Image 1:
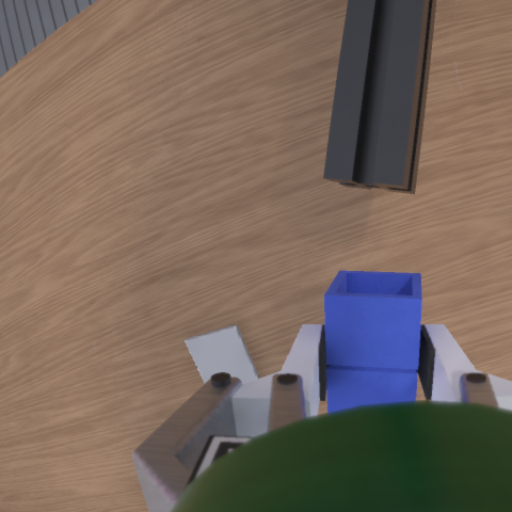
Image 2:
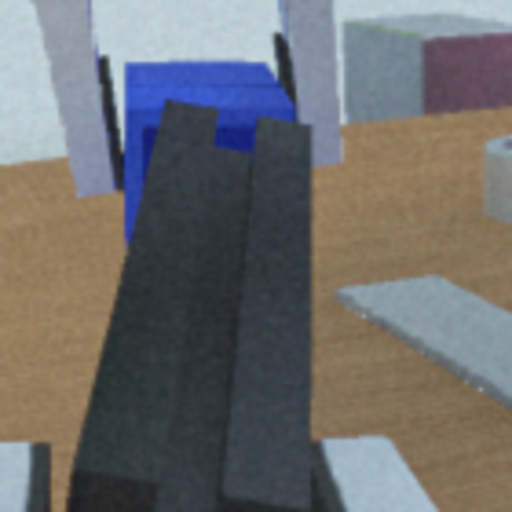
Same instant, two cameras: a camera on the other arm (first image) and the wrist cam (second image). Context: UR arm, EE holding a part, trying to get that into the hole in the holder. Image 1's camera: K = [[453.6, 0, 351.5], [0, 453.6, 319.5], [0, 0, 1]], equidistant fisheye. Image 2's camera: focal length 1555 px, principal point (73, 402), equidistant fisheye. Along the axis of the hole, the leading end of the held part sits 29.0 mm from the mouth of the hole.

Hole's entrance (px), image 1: (376, 283)
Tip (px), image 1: (371, 186)
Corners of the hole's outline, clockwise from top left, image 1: (346, 272), (412, 275), (412, 295), (335, 292)
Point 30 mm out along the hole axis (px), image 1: (377, 180)
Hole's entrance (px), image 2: (209, 191)
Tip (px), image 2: (226, 178)
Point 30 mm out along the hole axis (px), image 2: (219, 239)
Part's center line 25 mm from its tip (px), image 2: (216, 255)
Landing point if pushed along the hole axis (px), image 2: (215, 139)
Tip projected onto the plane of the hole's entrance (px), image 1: (371, 291)
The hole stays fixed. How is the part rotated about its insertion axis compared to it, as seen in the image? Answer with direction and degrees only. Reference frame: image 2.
clockwise 9 degrees
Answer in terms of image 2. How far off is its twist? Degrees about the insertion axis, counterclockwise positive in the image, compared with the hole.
-9
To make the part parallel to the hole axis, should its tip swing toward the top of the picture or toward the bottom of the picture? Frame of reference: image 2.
Down
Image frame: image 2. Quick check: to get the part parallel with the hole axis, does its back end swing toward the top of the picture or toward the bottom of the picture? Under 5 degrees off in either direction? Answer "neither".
Up
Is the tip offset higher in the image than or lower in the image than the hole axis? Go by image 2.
Higher
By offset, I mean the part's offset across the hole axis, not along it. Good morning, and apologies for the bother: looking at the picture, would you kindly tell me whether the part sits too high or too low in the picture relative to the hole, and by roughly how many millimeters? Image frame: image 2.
Too high, by 8.4 mm
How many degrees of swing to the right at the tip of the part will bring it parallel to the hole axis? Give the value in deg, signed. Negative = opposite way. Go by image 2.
-6
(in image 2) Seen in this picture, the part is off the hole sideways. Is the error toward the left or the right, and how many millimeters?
Toward the right, 0.7 mm
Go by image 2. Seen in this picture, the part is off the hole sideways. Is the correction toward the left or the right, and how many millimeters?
Toward the left, 0.7 mm
